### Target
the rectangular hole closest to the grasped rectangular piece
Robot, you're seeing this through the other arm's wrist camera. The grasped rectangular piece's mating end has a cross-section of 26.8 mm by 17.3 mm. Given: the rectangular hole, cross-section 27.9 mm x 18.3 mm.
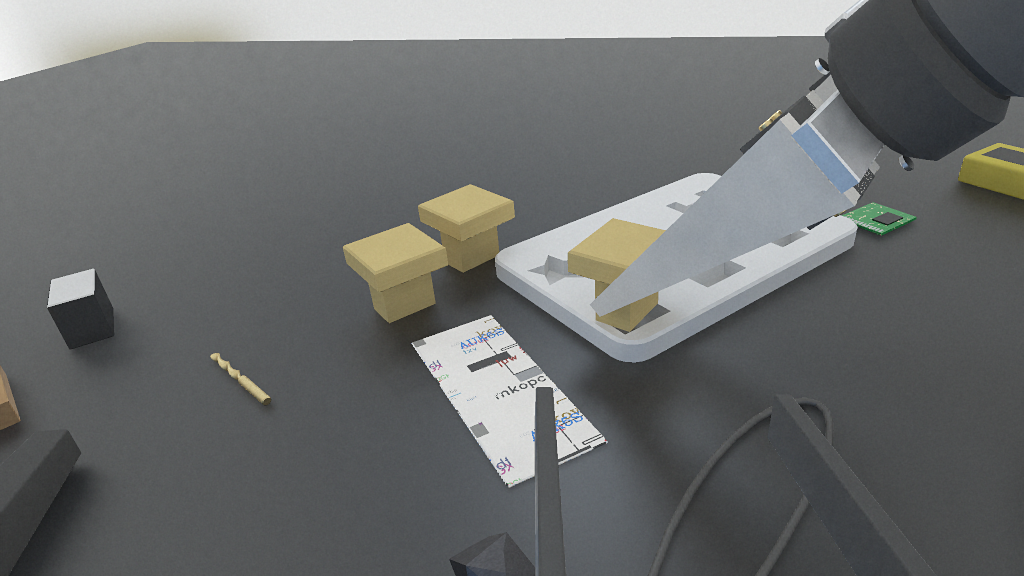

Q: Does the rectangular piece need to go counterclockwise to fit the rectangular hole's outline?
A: No

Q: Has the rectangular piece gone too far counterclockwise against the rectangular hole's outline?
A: Yes

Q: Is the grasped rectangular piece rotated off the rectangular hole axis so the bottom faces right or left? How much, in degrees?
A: 0 degrees

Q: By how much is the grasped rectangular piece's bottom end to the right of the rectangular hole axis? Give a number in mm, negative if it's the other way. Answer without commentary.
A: -3

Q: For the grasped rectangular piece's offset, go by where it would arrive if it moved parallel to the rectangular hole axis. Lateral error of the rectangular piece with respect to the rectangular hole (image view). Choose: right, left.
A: Left

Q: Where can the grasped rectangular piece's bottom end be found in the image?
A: [627, 311]

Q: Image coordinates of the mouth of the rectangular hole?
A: [634, 314]

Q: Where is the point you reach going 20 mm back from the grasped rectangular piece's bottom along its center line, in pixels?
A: [627, 273]

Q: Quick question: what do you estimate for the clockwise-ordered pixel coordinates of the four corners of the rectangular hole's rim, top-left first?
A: [597, 316], [642, 295], [671, 311], [625, 334]

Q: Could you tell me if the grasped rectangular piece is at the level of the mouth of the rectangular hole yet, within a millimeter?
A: yes

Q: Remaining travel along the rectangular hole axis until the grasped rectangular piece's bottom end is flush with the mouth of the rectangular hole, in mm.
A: 0 mm

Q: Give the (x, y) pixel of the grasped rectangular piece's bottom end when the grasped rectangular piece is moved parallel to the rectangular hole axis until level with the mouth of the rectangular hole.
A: [627, 311]

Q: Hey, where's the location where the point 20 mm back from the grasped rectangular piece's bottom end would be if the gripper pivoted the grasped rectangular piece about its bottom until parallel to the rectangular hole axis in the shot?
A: [627, 273]
